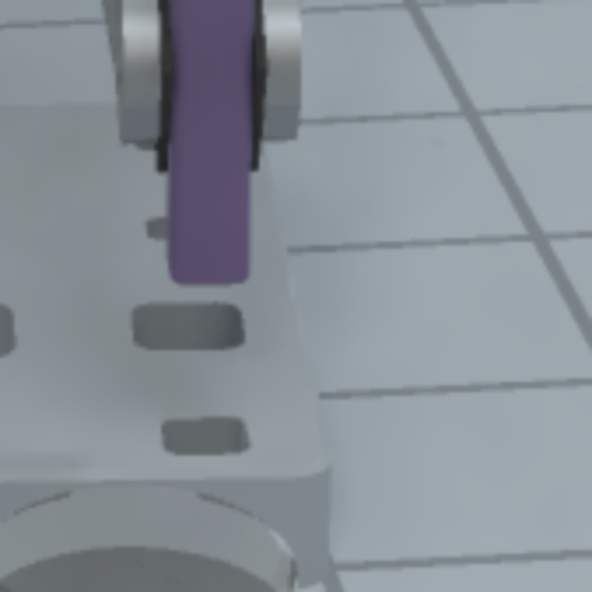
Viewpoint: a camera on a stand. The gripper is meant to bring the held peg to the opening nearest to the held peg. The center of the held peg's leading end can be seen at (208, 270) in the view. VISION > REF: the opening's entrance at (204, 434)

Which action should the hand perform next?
It's lined up and straight, so guide it straight in.
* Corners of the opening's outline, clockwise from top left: (159, 416), (243, 415), (249, 453), (165, 454)
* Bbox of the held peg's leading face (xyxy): [170, 254, 246, 285]
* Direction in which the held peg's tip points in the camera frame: [0.05, 0.90, 0.43]
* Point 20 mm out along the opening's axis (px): (206, 305)
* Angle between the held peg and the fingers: 60.6°
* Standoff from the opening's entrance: 25 mm
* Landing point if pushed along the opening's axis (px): (205, 434)
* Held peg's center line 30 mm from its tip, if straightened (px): (210, 67)
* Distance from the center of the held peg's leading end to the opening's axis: 0 mm
